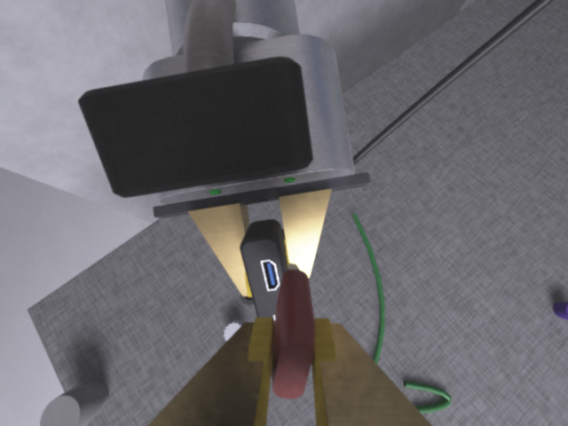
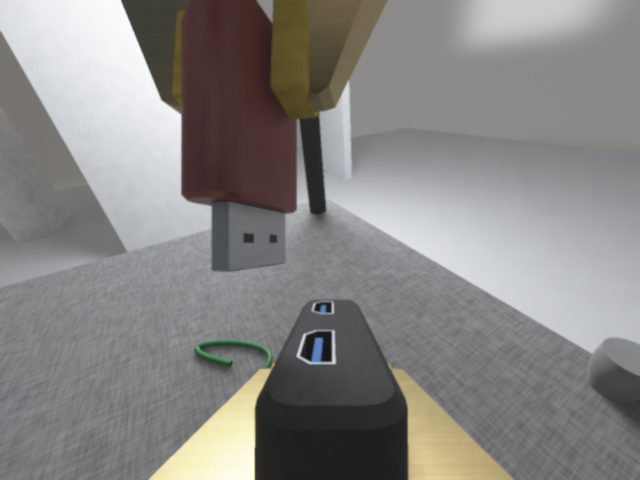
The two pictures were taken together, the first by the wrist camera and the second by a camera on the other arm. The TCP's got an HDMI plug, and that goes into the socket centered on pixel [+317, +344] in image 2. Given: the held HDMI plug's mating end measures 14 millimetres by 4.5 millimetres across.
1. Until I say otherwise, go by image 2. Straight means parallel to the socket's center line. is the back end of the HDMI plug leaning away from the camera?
no
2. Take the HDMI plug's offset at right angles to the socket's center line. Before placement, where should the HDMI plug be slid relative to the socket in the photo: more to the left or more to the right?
It should be slid more to the right.
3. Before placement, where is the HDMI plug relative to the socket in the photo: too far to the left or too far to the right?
It's too far to the left.
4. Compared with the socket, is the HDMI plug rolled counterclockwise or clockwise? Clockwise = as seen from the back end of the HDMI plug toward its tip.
clockwise
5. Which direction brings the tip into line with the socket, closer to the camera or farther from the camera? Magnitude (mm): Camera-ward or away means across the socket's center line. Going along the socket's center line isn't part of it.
farther, 4 mm
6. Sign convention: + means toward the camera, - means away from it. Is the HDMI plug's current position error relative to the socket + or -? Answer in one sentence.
The error is +.
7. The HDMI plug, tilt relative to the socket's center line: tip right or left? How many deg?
0°
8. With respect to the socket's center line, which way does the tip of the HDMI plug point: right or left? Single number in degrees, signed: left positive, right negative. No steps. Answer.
0
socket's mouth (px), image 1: (270, 275)
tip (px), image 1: (291, 279)
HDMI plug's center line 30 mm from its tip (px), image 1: (292, 346)
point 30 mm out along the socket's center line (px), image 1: (263, 329)
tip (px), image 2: (249, 266)
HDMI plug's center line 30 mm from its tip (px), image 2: (249, 70)
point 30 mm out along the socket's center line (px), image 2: (318, 170)
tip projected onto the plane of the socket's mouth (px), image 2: (248, 357)
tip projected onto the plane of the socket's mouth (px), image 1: (291, 261)
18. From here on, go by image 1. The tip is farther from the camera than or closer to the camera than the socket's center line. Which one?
closer
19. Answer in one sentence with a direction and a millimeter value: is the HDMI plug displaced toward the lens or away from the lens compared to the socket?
It is displaced 8 mm toward the lens.
